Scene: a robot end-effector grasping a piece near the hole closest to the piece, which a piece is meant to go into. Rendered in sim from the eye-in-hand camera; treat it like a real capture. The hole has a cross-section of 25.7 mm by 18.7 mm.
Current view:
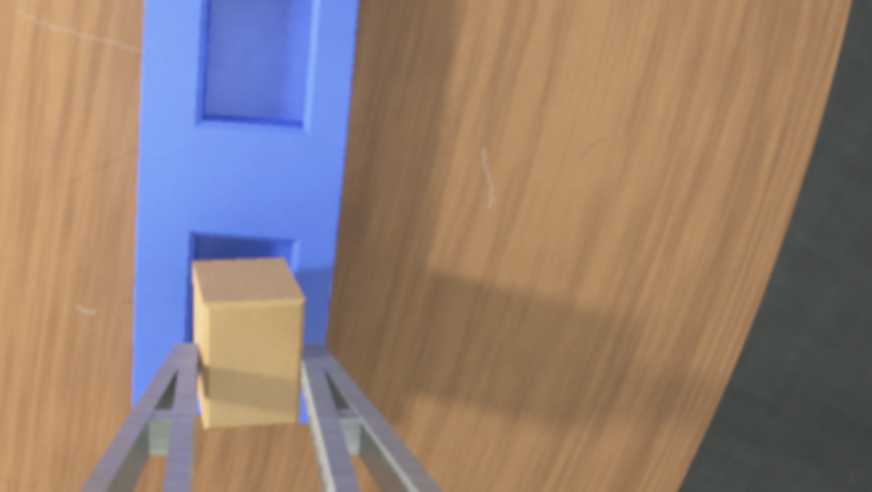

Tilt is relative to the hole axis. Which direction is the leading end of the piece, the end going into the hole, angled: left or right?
left

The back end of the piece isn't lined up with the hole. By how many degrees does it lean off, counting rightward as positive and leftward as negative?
+11°

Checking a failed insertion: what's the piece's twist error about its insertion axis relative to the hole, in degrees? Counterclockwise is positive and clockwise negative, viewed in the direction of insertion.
3°
